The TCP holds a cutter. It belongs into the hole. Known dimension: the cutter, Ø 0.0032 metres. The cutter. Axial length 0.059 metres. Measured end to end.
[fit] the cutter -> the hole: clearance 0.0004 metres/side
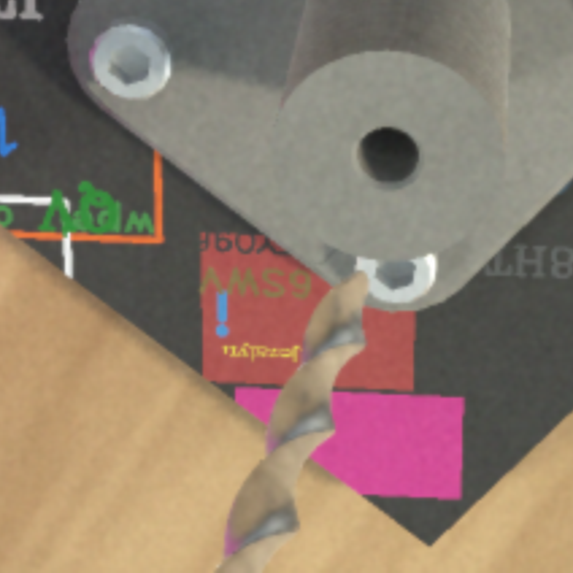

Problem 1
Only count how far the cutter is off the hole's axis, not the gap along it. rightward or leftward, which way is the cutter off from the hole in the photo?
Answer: leftward

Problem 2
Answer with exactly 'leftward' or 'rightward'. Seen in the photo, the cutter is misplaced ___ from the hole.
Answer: leftward

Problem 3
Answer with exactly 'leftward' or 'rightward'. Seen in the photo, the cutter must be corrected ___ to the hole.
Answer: rightward

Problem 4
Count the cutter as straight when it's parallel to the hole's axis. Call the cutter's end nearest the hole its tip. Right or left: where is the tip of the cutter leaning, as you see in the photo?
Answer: right

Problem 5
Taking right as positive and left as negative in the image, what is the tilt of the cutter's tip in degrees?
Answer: 6.5°

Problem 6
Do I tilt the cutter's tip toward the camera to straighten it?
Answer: Yes.

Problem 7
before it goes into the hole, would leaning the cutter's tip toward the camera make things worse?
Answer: no

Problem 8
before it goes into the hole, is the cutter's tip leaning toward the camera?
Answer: no

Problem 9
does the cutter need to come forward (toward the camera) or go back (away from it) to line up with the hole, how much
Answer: back, 3.0 mm
